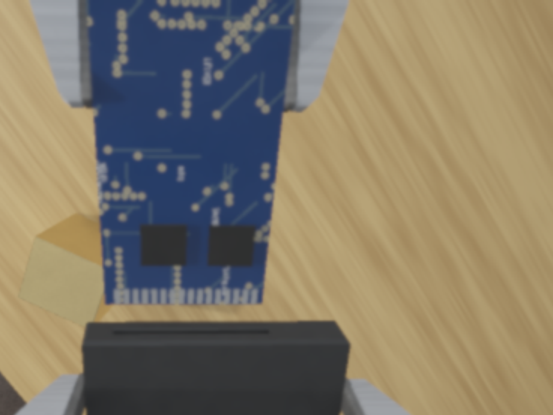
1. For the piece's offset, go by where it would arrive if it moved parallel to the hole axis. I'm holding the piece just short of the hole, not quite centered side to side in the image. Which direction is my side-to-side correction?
Rightward.
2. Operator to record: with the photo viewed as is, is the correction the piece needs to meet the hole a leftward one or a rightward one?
Rightward
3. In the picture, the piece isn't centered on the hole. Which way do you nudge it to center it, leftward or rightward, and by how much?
Rightward, 1.9 mm
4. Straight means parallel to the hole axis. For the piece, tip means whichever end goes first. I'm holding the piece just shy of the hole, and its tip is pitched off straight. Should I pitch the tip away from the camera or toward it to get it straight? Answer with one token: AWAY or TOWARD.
TOWARD
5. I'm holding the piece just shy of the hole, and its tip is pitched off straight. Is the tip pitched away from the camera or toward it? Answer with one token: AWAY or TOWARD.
AWAY
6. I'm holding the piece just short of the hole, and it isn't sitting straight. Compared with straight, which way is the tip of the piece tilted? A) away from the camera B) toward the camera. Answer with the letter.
A
